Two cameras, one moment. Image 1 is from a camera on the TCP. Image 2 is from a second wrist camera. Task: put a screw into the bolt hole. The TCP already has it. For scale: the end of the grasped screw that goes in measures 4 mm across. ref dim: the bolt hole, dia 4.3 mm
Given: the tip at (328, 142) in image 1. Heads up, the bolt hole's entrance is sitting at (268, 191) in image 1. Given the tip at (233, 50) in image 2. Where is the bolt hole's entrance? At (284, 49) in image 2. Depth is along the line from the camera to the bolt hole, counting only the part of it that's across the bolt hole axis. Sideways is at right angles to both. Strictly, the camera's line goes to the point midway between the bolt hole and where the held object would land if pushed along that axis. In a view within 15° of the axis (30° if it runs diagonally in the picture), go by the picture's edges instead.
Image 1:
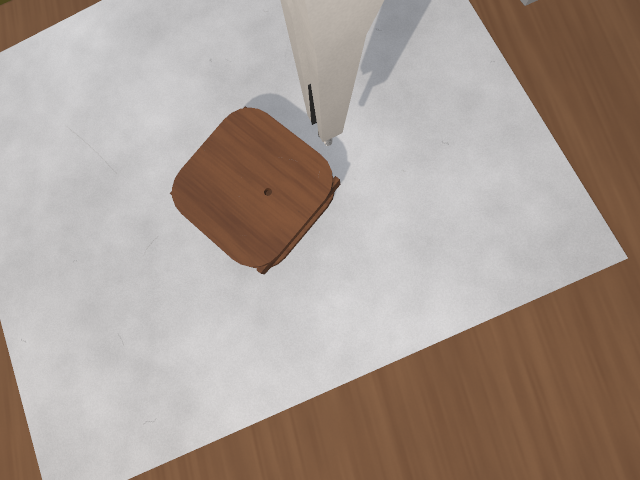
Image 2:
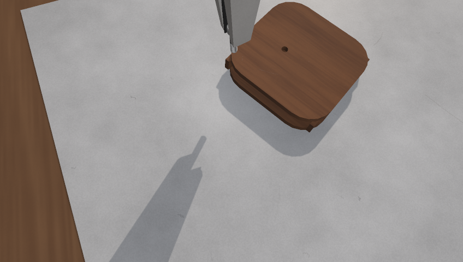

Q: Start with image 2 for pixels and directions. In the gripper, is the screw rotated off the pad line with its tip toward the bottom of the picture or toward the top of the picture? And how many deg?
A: Unclear from this view: somewhere between 60° up and 15° down. A closer look or another angle would help.
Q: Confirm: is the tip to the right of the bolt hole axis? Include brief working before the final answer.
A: Tip at (233, 50), bolt hole at (284, 49)
Gap along the axis ≈ 20.3 mm
Pushed straight in, it lands at (231, 70)
Its miss has a component of 46.7 px to the left
Scale that way ≈ 1.59 px/mm
Offset = 46.7 / 1.59 = 29.4 mm
So: No
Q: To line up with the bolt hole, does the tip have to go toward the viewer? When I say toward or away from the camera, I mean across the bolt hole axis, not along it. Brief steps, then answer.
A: Image 2: tip at (233, 50), bolt hole at (284, 49)
Image 1: tip at (328, 142), bolt hole at (268, 191)
Let g be the gap along the axis, d the offset away from image 2's camera, and s the offset to the right in image 2
s ≈ -29.4 mm
In image 2 it looks -9.1 mm out along the axis: 0.62 g + 0.78 d + 0.09 s = -9.1
In image 1 it looks -2.1 mm out along the axis: 0.37 g - 0.52 d + 0.77 s = -2.1
Solving: g = 20.7 mm, d = -24.7 mm
So: No
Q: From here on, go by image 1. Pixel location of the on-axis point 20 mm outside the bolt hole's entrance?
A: (257, 180)
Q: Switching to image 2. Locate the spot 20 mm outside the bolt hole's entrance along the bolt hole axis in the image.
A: (292, 28)
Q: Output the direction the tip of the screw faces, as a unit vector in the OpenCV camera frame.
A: [0.03, 0.26, 0.96]
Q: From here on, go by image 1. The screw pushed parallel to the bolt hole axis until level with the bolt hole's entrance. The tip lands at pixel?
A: (331, 157)
